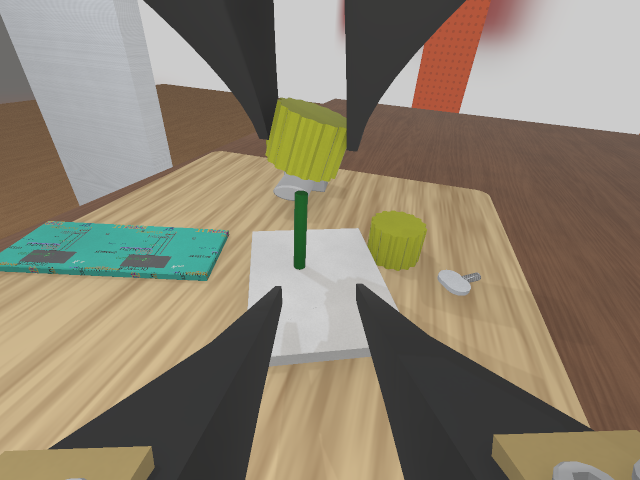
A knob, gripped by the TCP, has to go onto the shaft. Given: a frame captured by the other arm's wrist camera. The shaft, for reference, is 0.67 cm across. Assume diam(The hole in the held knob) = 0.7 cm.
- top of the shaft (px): x=301, y=192

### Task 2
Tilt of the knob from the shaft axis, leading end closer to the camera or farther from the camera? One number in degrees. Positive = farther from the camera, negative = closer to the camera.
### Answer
2

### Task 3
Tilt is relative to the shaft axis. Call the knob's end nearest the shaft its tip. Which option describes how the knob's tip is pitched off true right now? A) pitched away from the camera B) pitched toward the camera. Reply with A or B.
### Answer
A
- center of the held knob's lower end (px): x=301, y=164
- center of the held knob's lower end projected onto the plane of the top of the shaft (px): x=301, y=192

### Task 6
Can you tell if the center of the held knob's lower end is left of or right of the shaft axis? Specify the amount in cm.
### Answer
0.01 cm left

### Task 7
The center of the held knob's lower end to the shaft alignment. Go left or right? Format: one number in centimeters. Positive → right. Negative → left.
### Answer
0.01

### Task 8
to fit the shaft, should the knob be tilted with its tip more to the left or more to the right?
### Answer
right

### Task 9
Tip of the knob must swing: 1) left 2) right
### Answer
2
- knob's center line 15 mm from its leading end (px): x=311, y=132
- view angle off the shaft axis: 65 degrees
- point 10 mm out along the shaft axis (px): x=301, y=173
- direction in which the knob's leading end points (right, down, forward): [-0.30, 0.79, 0.54]
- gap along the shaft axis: 1.43 cm
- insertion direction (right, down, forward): [-0.06, 0.84, 0.55]
